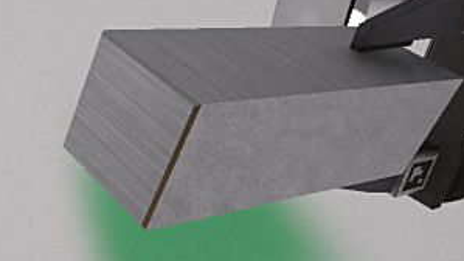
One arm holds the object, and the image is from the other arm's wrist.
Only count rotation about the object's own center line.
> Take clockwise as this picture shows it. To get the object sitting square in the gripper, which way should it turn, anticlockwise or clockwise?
anticlockwise
